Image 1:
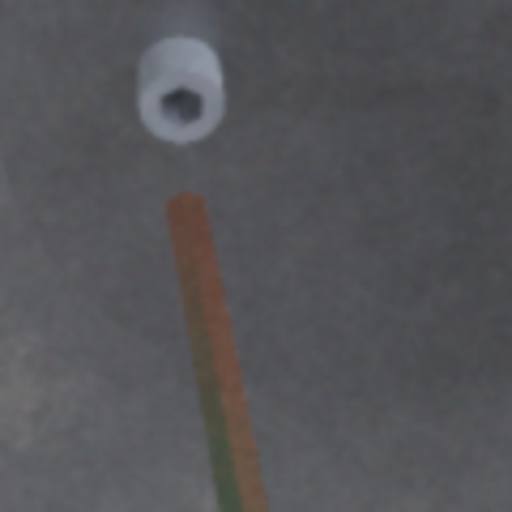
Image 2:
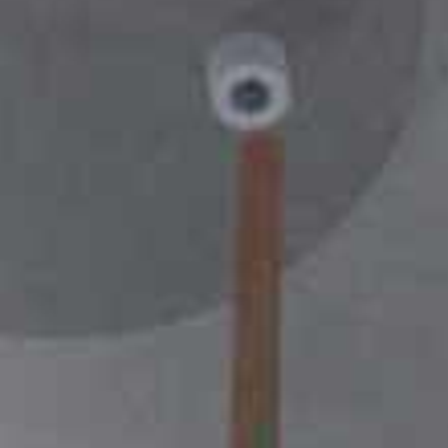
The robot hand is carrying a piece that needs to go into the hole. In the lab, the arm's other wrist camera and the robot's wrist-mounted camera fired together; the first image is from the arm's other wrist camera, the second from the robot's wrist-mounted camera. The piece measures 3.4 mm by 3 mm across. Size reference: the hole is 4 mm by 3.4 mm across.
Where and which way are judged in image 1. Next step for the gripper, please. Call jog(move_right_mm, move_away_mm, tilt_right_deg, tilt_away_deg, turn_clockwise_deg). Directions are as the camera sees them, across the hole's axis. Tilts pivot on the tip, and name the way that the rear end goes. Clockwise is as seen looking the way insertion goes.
jog(0.4, -2.2, -4, -2, 14)
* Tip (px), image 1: (185, 206)
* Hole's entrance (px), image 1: (181, 107)
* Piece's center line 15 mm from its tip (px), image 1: (211, 339)
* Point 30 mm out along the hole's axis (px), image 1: (203, 353)
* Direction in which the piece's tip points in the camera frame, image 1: [-0.10, -0.52, 0.85]
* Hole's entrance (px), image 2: (250, 96)
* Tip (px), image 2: (260, 146)
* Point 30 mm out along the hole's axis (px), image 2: (272, 332)
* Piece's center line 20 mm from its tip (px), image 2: (257, 302)
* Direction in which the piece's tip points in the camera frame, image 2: [0.10, -0.42, 0.90]
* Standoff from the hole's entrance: 10.3 mm
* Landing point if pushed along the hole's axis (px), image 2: (253, 74)
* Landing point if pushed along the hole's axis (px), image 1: (179, 130)
